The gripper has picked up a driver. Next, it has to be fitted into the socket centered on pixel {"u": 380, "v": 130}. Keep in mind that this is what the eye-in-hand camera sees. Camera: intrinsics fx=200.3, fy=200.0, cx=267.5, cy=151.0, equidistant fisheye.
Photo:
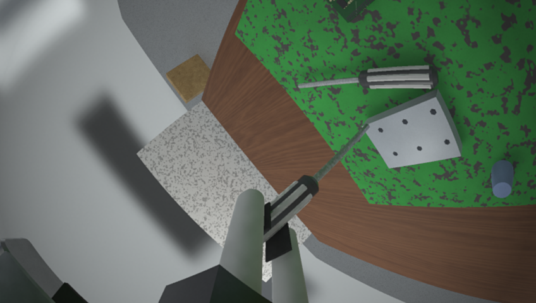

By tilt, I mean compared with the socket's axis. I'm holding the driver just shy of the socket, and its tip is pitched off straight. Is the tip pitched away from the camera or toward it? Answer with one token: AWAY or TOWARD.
AWAY

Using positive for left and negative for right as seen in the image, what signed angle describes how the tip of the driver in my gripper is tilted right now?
-5°

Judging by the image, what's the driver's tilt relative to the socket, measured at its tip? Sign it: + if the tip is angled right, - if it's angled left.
5°

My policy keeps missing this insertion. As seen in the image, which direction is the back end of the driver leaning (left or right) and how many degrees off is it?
Left, 5 degrees

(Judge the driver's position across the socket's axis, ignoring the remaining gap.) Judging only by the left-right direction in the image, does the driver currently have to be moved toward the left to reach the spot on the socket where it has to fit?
No

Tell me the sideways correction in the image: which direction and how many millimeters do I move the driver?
Right, 12 mm
